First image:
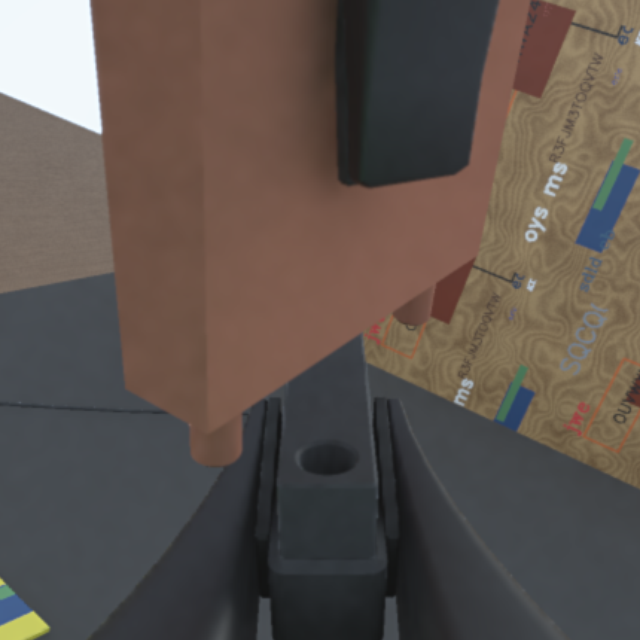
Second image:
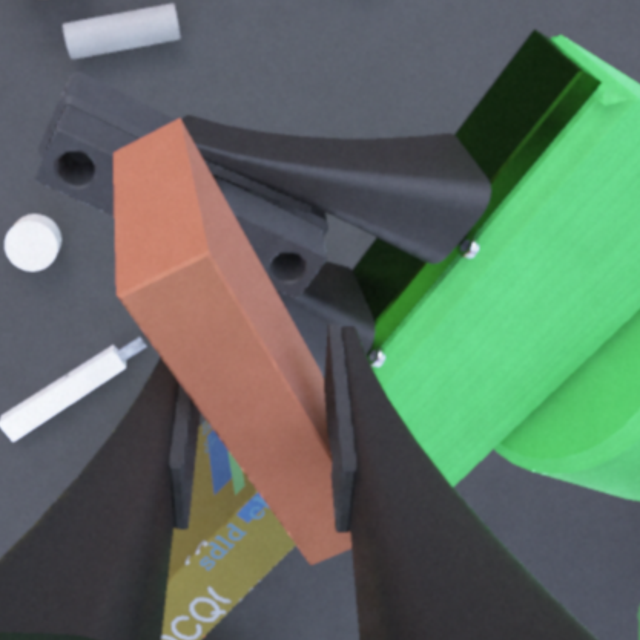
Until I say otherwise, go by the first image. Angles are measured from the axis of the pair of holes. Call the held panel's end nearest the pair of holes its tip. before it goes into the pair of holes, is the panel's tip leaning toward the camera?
no
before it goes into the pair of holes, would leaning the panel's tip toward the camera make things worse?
no
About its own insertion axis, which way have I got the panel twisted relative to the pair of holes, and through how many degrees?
Clockwise, through 36 degrees.
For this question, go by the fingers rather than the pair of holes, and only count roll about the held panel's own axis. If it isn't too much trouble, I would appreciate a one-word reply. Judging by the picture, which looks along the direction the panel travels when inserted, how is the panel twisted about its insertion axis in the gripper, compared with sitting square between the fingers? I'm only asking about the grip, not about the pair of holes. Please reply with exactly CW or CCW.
CCW
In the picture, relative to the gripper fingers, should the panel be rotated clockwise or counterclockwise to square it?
It should be rotated clockwise.
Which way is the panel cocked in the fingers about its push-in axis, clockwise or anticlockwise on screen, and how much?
anticlockwise, 25°
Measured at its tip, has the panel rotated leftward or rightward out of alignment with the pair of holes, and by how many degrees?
Leftward, 5°
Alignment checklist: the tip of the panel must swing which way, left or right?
right
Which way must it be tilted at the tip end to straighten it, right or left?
right
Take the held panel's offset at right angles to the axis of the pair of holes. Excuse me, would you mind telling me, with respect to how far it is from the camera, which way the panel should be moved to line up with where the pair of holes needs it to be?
Farther from the camera
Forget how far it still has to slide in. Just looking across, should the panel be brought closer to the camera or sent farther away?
farther away
